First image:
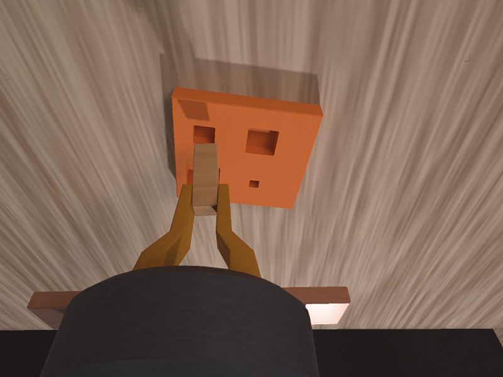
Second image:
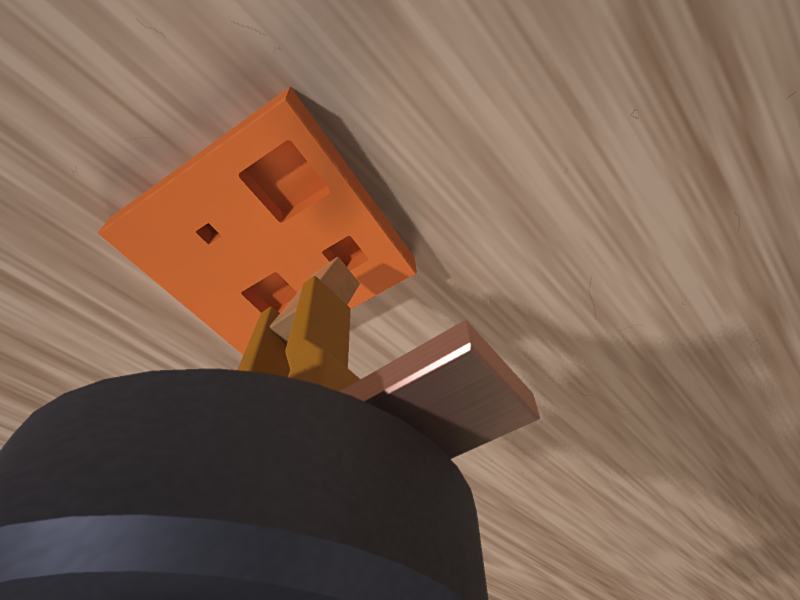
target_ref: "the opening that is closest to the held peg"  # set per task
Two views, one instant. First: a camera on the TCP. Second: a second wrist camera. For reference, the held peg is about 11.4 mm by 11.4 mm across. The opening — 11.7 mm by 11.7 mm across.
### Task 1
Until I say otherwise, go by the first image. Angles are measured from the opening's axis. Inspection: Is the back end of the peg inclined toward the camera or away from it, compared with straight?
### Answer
The back end is inclined 15° away from the camera.
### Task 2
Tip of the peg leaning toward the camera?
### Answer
Yes
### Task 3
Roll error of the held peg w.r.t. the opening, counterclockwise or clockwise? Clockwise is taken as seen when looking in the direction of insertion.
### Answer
Counterclockwise
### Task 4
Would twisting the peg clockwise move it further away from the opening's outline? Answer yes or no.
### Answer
No
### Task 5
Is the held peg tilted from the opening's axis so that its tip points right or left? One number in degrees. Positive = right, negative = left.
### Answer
-9
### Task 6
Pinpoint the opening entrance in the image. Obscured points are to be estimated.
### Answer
(203, 135)
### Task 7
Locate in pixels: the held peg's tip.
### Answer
(206, 149)
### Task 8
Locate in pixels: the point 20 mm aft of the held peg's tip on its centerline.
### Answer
(206, 183)
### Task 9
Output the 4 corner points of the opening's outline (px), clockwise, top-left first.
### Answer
(192, 125), (215, 127), (214, 145), (192, 143)
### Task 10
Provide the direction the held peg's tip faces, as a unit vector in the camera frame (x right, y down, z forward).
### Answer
[-0.06, -0.87, 0.49]
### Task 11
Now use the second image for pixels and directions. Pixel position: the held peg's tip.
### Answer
(336, 278)
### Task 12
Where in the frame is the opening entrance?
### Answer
(345, 255)
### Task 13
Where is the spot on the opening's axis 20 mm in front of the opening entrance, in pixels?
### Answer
(343, 291)
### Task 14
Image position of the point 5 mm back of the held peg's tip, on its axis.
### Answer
(332, 285)
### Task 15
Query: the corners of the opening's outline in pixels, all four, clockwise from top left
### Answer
(320, 251), (349, 234), (369, 259), (341, 275)
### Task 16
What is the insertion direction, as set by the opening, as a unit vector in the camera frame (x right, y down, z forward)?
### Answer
[-0.07, -0.61, 0.79]
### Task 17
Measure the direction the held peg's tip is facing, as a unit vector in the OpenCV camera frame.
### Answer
[0.18, -0.45, 0.87]
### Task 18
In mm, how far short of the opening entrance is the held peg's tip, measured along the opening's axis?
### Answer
11 mm
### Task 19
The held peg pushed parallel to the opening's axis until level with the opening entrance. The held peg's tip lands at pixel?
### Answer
(338, 259)
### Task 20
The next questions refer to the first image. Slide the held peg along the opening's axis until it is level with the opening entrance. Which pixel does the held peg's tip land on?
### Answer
(209, 136)
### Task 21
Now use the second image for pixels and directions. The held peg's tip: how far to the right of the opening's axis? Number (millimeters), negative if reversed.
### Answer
-2
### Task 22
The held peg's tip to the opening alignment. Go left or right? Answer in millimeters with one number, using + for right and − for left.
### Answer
2
